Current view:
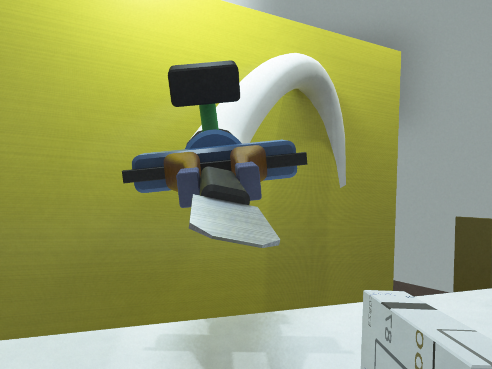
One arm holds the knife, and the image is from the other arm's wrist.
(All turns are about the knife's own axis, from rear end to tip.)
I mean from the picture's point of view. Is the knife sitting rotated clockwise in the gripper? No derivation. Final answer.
yes

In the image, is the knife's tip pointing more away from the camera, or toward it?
toward
